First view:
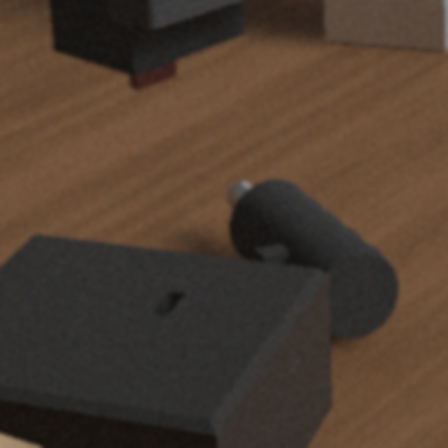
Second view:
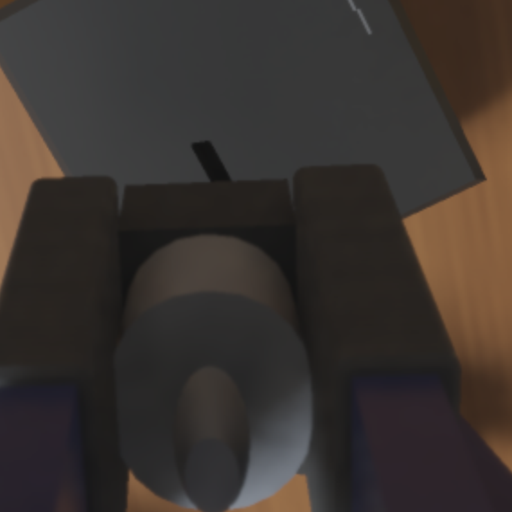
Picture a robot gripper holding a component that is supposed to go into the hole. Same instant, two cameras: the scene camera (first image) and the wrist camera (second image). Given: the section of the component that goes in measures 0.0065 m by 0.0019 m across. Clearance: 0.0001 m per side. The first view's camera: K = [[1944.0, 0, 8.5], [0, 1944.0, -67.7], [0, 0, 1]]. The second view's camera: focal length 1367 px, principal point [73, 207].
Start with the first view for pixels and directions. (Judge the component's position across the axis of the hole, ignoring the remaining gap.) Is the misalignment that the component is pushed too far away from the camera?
No
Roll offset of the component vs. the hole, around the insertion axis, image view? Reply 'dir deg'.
cw 25
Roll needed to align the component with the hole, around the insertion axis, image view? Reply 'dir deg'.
ccw 25
